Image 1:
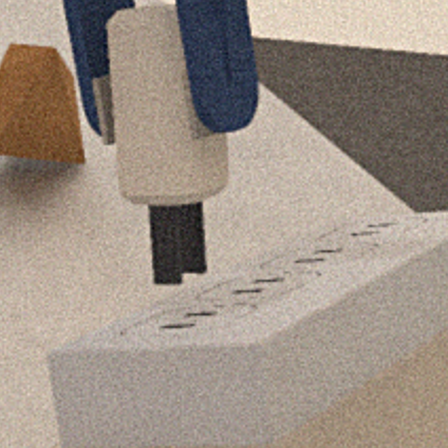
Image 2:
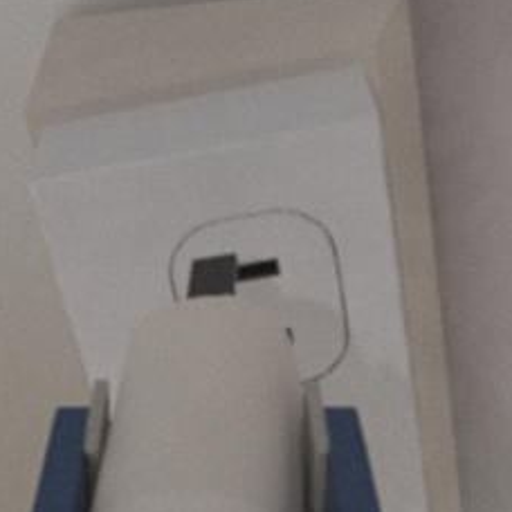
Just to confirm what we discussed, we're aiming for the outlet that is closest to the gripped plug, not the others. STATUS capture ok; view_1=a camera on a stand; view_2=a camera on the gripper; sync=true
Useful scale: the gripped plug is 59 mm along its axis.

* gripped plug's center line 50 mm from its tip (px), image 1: (165, 50)
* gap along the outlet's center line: 11.1 mm
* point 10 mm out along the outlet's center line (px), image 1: (183, 276)
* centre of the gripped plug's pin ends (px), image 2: (224, 297)
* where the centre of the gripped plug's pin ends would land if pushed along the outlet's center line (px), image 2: (223, 260)
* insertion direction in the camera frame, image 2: [-0.01, -0.54, 0.84]
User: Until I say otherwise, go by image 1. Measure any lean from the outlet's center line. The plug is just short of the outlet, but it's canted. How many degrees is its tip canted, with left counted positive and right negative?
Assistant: +4°
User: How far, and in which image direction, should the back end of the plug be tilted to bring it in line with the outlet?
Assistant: 4° to the left
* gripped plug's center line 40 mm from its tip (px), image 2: (206, 480)
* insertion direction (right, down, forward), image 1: [0.14, 0.97, 0.18]
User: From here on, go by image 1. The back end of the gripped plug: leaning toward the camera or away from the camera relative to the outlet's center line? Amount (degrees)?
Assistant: toward, 2°
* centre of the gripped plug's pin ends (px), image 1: (180, 279)
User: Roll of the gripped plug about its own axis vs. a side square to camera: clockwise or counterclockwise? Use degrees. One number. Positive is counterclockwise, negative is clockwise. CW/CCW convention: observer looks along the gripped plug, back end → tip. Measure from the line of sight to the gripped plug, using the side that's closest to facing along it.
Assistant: -26
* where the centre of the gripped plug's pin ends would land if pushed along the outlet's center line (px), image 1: (187, 328)
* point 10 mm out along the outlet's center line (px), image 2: (264, 340)
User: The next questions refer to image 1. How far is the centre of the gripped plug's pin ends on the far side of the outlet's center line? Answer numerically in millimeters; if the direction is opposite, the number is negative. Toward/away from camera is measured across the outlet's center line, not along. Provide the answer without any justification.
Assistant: -10.0
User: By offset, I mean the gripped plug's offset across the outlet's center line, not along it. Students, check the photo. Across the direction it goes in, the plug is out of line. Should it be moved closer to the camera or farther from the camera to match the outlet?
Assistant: Farther
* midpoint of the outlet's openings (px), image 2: (260, 306)
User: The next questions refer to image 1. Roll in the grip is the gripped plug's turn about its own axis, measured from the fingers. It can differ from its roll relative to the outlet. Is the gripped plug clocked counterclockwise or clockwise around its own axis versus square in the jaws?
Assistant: counterclockwise
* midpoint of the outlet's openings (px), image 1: (189, 320)
